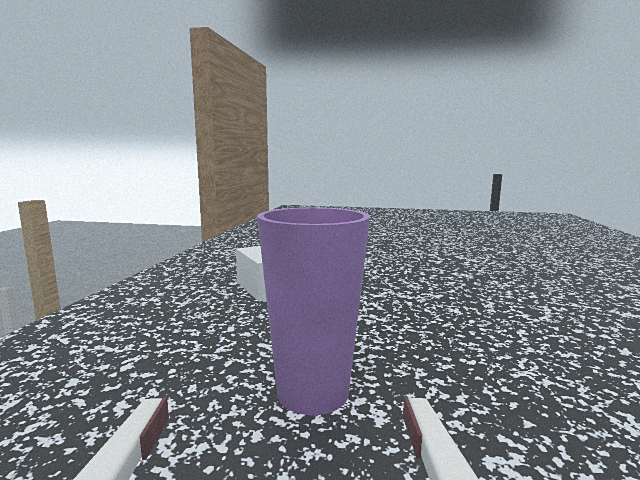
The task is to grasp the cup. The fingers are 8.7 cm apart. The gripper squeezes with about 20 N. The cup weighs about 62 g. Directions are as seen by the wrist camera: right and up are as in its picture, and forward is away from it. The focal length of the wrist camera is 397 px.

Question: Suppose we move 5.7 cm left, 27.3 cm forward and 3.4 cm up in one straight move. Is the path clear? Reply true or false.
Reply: false

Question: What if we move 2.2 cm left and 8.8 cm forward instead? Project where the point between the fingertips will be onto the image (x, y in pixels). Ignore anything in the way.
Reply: (261, 344)

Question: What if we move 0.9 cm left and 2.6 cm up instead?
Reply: (262, 335)

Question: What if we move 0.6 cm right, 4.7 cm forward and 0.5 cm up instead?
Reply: (307, 355)
